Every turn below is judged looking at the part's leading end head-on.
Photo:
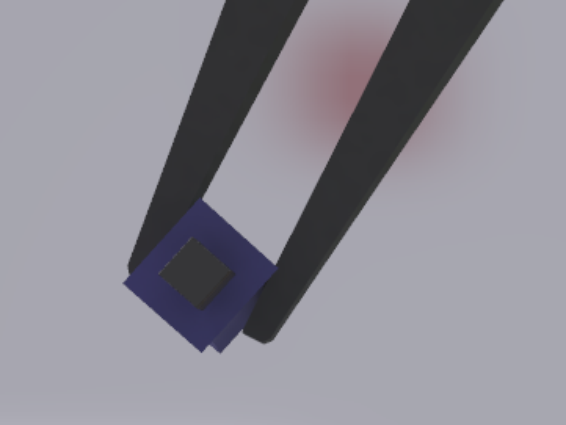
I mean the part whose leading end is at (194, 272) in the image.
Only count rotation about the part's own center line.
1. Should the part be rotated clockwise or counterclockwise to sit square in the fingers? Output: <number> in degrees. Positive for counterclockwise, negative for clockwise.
15
